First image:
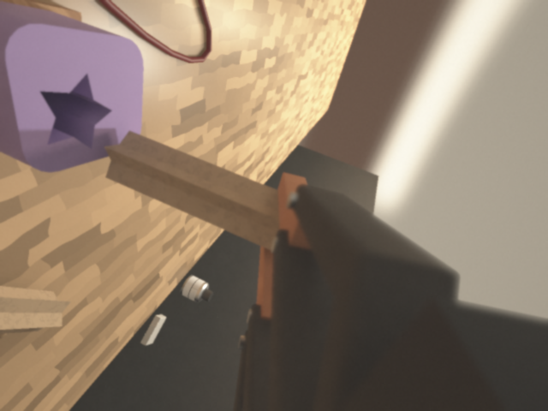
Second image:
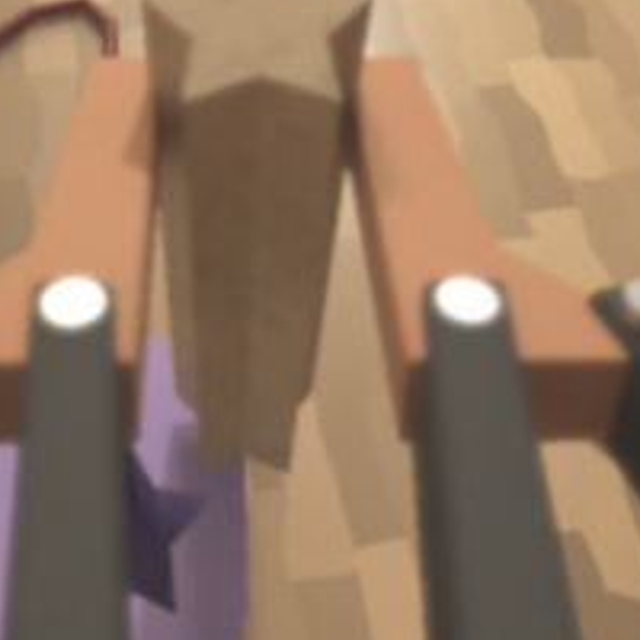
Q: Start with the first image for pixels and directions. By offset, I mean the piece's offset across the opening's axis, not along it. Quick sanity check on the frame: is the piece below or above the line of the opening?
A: Below
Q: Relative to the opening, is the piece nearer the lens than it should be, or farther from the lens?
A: Farther
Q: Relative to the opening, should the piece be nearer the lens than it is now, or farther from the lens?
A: Nearer
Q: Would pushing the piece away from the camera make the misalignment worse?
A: Yes
